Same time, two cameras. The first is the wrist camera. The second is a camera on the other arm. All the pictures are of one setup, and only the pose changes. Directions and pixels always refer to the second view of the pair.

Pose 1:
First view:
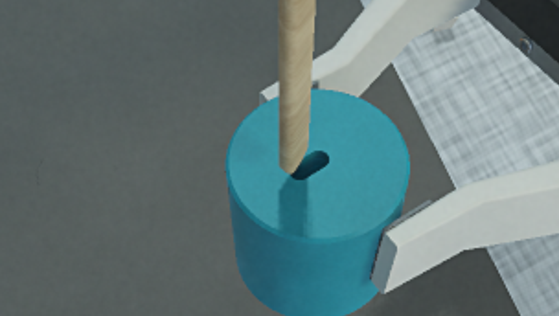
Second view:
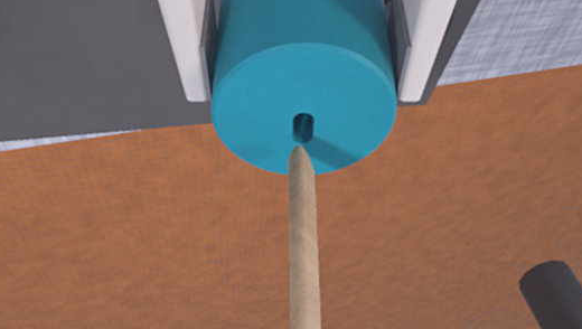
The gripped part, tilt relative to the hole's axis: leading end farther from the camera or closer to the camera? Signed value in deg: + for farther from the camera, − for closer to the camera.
1
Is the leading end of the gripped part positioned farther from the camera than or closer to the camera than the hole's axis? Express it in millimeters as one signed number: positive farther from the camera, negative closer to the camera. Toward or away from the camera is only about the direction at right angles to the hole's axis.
4.3
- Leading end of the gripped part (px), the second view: (301, 152)
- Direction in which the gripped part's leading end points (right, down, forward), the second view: [-0.01, -0.88, 0.47]

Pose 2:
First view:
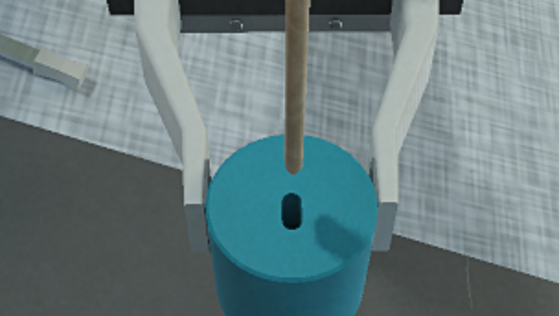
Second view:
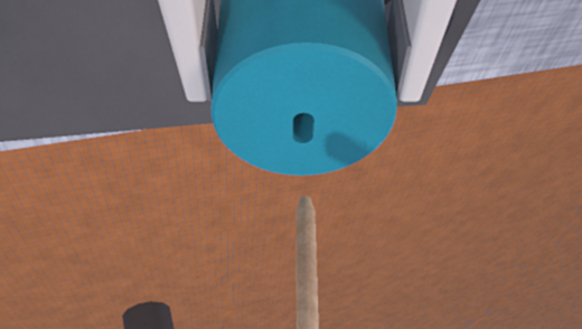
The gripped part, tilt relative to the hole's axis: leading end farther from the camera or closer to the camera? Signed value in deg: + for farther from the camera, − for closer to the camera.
0
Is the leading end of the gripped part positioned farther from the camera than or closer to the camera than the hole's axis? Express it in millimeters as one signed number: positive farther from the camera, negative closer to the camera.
0.0
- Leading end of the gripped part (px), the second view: (304, 203)
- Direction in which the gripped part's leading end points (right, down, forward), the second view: [0.00, -0.89, 0.46]

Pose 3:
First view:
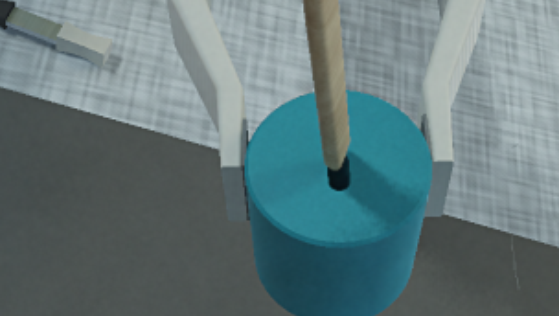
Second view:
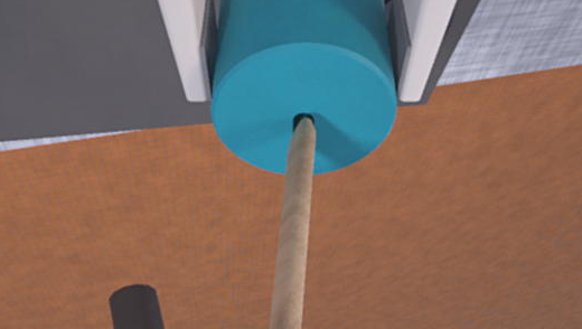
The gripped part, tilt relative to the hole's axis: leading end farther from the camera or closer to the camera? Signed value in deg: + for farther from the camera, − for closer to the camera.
0
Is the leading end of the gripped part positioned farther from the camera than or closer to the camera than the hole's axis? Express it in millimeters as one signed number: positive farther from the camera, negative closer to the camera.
-2.2
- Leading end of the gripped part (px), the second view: (303, 126)
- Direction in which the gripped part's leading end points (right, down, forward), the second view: [0.09, -0.89, 0.46]

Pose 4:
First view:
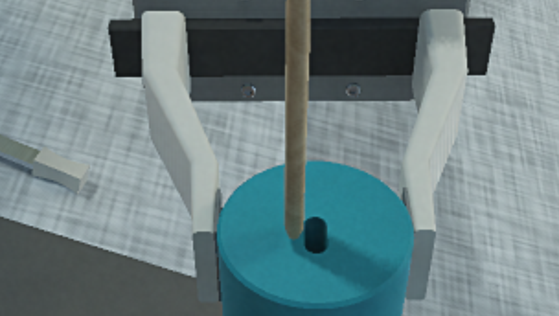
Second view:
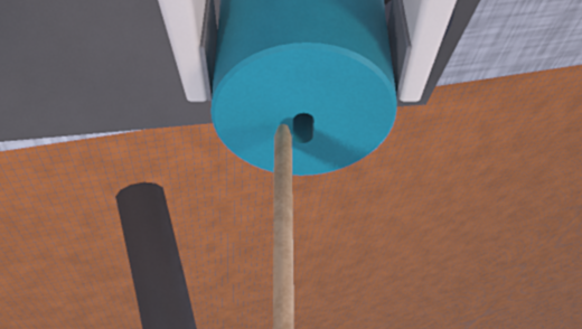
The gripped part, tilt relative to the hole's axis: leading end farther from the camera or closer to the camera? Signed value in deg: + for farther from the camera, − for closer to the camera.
0
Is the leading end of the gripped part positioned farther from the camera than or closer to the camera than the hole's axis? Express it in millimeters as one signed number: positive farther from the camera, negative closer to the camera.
-0.4
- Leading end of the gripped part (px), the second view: (282, 132)
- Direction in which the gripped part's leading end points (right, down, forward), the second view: [0.00, -0.89, 0.47]

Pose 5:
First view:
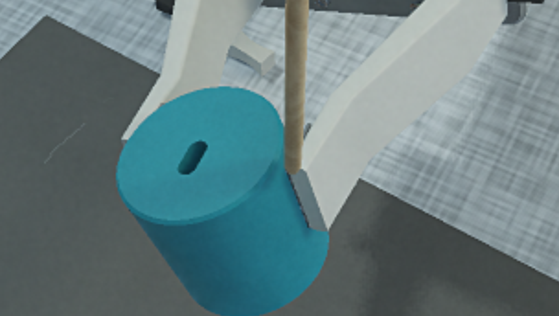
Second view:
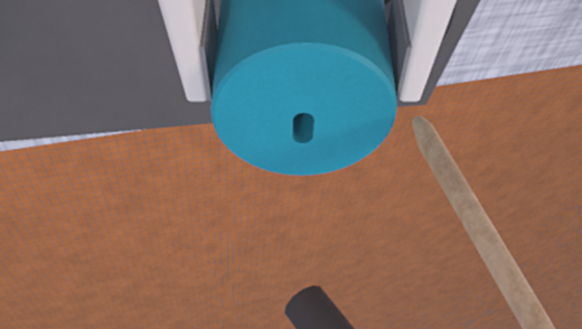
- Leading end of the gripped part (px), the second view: (417, 123)
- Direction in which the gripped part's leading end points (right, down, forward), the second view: [-0.31, -0.84, 0.44]

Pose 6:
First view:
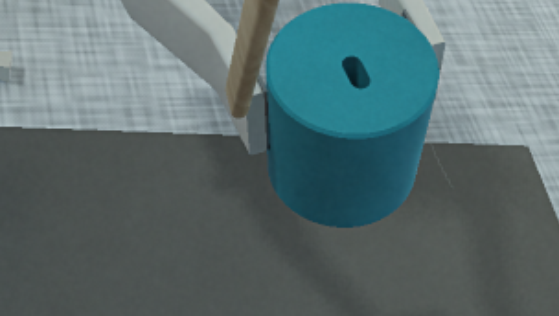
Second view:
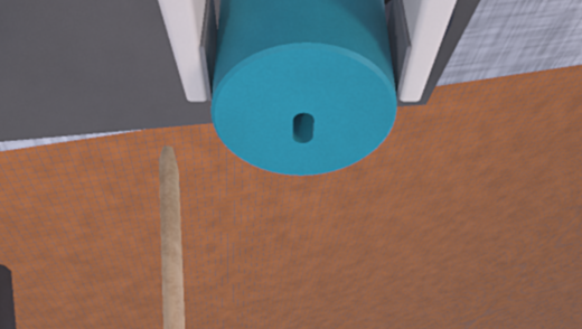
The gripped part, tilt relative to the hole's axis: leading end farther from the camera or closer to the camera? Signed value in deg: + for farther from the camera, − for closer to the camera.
-12
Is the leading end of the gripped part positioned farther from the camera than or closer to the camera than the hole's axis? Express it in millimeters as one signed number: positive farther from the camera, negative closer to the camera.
7.0
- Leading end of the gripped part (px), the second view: (168, 151)
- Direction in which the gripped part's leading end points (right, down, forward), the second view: [-0.09, -0.96, 0.26]
